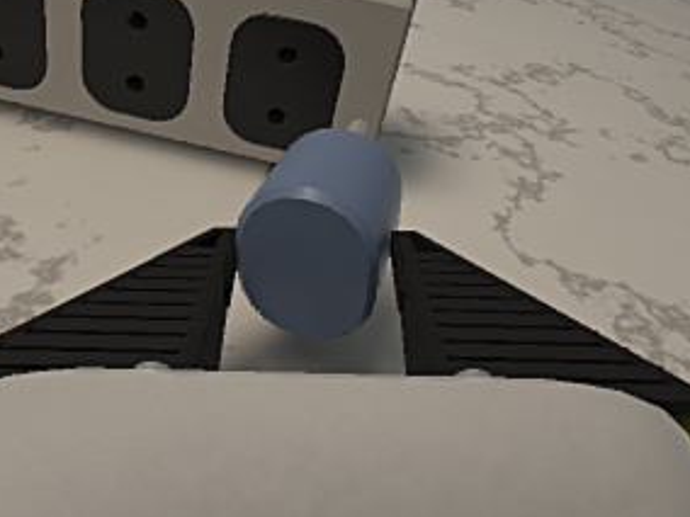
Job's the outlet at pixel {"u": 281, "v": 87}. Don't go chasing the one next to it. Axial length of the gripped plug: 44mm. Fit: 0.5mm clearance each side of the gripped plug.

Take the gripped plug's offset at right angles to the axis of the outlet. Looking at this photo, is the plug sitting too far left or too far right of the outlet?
It's sitting too far right.

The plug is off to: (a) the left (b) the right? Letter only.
b

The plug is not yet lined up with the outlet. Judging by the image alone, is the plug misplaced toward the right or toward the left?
Toward the right

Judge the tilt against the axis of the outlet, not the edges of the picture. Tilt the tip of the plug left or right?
Left

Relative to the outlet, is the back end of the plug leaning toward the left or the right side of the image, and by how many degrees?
Toward the left side, 9 degrees

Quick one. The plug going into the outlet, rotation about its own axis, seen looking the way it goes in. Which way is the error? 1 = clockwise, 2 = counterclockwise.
2

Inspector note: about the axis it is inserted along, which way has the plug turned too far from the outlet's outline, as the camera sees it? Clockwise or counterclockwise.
counterclockwise
